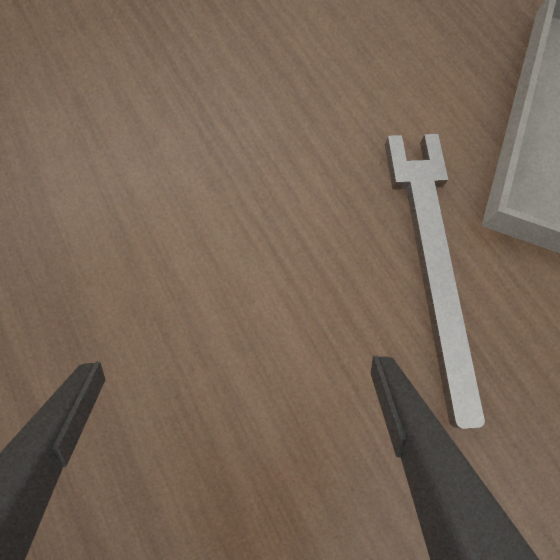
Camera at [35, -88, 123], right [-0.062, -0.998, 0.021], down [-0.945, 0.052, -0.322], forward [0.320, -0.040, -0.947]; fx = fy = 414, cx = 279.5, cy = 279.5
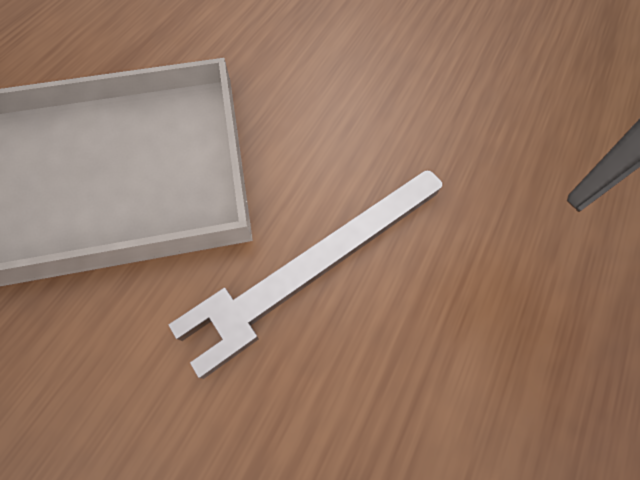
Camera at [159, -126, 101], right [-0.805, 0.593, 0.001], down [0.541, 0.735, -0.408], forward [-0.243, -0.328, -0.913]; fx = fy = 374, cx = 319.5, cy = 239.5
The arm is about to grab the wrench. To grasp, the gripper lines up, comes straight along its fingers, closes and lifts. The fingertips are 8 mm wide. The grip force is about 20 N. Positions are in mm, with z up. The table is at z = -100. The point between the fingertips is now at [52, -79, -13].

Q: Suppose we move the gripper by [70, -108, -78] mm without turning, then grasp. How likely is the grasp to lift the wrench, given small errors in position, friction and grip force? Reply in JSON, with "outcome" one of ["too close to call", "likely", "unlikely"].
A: {"outcome": "likely"}

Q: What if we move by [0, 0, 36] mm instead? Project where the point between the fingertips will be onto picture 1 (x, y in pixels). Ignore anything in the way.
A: [227, 349]

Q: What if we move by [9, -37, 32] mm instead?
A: [372, 308]
